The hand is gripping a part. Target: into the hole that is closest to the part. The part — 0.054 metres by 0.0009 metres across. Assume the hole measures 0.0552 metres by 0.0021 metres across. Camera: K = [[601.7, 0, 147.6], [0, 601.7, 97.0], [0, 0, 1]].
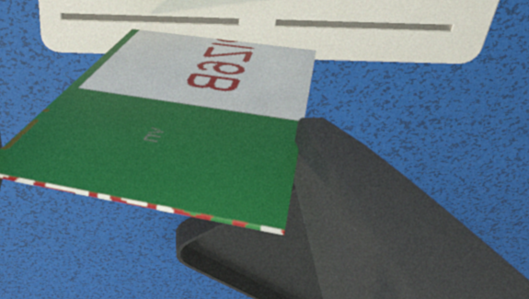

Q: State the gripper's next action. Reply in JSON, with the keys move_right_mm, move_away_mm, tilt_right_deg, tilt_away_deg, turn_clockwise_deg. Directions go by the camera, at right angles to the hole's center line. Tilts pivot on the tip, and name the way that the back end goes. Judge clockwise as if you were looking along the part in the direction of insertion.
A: {"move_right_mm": -20.1, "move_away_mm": -3.3, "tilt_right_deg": 16, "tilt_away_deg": 10, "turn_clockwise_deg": 2}

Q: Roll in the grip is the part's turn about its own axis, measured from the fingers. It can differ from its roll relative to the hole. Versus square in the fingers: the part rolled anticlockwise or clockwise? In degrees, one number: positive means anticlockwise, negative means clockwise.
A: -1

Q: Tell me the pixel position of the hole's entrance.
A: [150, 19]

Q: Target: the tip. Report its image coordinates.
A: [220, 40]

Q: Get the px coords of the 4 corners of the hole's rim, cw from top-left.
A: [61, 13], [238, 18], [238, 25], [61, 19]

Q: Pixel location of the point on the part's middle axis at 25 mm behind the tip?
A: [201, 70]

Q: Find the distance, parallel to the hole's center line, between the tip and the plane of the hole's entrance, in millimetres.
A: 13.7 mm

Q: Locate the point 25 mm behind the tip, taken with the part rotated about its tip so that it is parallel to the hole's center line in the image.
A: [230, 84]

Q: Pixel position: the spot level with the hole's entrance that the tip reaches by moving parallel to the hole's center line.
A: [215, 20]
